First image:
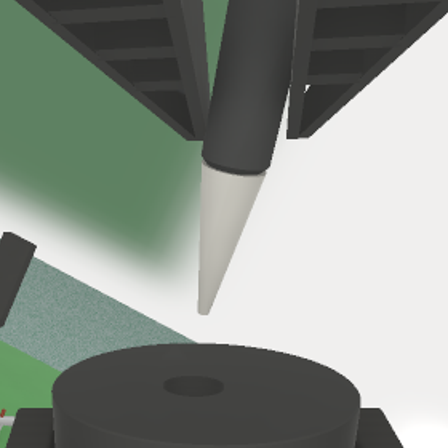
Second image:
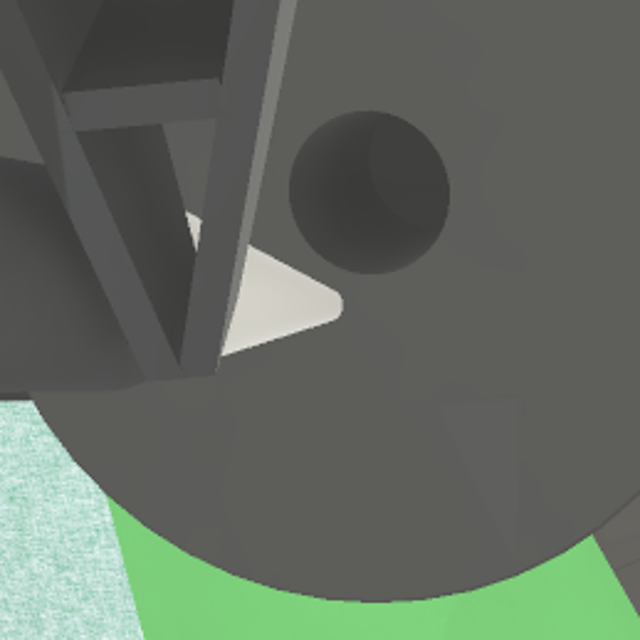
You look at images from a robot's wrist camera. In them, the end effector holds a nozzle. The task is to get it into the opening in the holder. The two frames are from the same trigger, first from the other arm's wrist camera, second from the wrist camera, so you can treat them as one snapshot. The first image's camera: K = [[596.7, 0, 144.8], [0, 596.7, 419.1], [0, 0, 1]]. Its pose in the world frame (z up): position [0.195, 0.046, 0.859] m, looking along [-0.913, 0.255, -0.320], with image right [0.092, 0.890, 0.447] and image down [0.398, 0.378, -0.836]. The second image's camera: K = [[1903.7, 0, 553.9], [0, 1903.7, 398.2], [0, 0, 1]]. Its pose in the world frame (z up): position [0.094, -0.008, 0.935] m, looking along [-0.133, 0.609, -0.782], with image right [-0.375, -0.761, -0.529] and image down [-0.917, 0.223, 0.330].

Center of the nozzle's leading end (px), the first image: (203, 312)
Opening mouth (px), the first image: (193, 385)
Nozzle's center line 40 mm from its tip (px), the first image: (257, 58)
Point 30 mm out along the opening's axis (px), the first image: (199, 209)
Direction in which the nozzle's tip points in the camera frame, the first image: [-0.13, 0.79, 0.59]
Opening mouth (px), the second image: (368, 193)
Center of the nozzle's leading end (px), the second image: (328, 305)
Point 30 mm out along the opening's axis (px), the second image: (245, 252)
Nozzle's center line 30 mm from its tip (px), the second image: (62, 281)
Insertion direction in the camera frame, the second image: [0.13, -0.21, 0.97]
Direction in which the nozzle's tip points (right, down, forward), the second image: [0.32, -0.01, 0.95]
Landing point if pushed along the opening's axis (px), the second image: (369, 277)
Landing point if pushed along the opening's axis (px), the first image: (200, 375)
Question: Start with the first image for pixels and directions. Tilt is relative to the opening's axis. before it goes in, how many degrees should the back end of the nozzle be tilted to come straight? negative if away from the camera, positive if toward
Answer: -13.5°
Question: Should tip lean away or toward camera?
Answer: toward
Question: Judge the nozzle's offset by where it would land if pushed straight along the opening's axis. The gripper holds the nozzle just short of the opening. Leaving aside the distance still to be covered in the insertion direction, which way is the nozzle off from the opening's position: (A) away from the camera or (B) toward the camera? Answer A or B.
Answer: A
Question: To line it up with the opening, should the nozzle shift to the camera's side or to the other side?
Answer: the camera's side
